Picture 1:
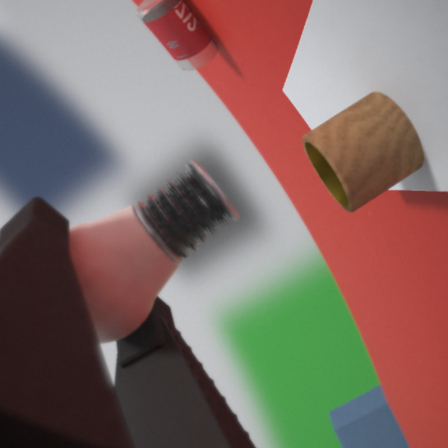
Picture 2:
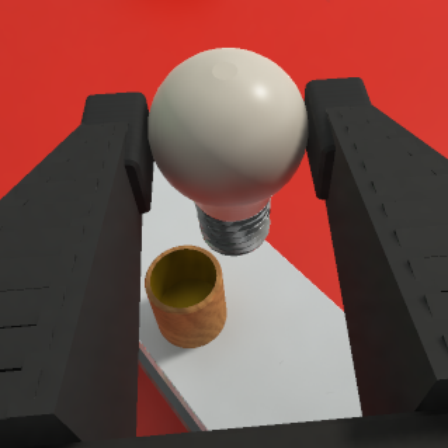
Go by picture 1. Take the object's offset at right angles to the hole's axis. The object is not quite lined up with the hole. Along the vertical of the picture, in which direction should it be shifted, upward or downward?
Downward
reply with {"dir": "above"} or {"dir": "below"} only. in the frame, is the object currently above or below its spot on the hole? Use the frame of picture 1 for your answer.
{"dir": "above"}
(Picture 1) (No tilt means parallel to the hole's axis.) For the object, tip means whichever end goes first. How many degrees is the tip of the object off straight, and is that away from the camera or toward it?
5°, away from the camera
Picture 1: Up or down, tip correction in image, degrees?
Down 4°
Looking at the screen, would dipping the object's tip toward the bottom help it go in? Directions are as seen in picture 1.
Yes
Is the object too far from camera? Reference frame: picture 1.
No
